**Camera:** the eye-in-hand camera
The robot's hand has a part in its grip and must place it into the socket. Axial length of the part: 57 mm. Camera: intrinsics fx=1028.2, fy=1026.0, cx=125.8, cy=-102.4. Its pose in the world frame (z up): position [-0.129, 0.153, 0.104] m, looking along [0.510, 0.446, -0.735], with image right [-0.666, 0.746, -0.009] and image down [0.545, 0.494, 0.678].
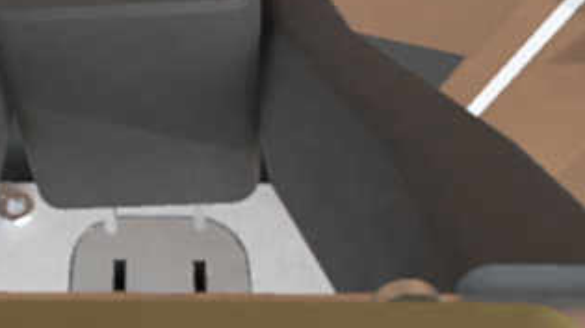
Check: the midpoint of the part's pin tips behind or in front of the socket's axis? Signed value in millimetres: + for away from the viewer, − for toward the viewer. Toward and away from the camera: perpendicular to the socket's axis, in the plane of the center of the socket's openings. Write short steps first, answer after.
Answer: Leading end at [155, 212], socket at [159, 280]
Gap along the axis ≈ 18.5 mm
Pushed straight in, it lands at [154, 273]
Its miss has a component of 6.3 px away from the viewer
Scale that way ≈ 5.99 px/mm
Offset = 6.3 / 5.99 = 1.1 mm
=> 1.1
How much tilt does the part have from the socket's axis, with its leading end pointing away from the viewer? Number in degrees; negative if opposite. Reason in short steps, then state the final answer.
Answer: Leading end at [155, 212]
30 mm back along its center line: [139, 95]
If it were straight, that would be at [159, 87]
The difference has a component of 8.2 px toward the viewer
At about 6.46 px/mm, that's 8.2 / 6.46 = 1.3 mm
Its back end leans asin(1.3 / 30) = 2° that way, so its leading end points away from the viewer
=> 2
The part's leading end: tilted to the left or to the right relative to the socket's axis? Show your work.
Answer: Leading end at [155, 212]
30 mm back along its center line: [139, 95]
If it were straight, that would be at [159, 87]
The difference has a component of 20.0 px to the left
At about 7.94 px/mm, that's 20.0 / 7.94 = 2.5 mm
Its back end leans asin(2.5 / 30) = 5° that way, so its leading end points to the right
=> right
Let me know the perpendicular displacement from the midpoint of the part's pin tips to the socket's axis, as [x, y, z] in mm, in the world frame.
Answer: [-0.6, 0.7, 1.1]
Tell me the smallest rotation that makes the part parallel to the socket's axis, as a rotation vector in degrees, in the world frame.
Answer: [1, -2, -5]
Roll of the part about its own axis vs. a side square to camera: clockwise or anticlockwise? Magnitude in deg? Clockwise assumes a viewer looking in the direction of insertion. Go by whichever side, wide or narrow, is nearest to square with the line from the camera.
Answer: clockwise, 7°
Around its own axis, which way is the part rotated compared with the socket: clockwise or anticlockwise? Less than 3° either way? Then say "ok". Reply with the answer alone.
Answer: ok
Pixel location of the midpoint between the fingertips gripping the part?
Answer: [134, 39]
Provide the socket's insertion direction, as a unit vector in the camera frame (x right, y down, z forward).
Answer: [0.00, 0.74, 0.68]
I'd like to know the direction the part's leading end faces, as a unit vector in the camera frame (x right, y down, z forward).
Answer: [0.09, 0.71, 0.70]
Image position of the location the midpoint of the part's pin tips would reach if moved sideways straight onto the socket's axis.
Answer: [162, 219]
